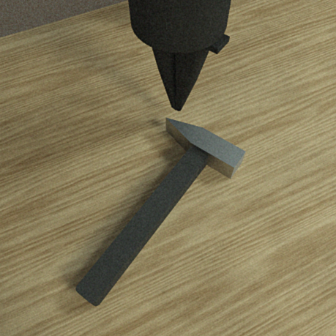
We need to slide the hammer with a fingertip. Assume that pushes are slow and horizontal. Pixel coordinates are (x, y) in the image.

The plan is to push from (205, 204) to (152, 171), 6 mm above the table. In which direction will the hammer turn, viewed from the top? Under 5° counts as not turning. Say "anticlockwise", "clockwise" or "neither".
clockwise

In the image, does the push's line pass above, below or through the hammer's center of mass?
Below it

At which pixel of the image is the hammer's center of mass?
(201, 155)

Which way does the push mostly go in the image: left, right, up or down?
left
